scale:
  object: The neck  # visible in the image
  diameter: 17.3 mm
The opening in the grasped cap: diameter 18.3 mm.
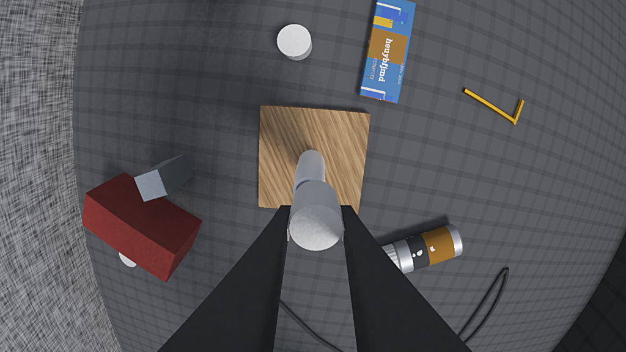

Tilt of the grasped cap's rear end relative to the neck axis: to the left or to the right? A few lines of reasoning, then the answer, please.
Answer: Leading end at (315, 200)
20 mm back along its center line: (315, 218)
If it were straight, that would be at (314, 217)
The difference has a component of 1.4 px to the right
At about 2.17 px/mm, that's 1.4 / 2.17 = 0.6 mm
Its rear end leans asin(0.6 / 20) = 2° that way, so its leading end points to the left
=> right

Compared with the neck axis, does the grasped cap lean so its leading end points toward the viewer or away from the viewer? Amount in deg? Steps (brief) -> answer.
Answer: If it were straight, the grasped cap would be seen about 23° from end-on
It's seen about 25° from end-on
Its rear end leans 25 - 23 = 2° away from the viewer, so its leading end points toward the viewer
=> toward, 2 deg

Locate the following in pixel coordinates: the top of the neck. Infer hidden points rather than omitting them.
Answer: (307, 192)

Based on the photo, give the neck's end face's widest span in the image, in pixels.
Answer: 30 px

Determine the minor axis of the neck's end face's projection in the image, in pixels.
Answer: 28 px

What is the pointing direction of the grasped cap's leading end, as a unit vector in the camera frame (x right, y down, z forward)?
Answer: [0.00, -0.34, 0.94]

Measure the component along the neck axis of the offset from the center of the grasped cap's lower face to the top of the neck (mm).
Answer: 12.2 mm
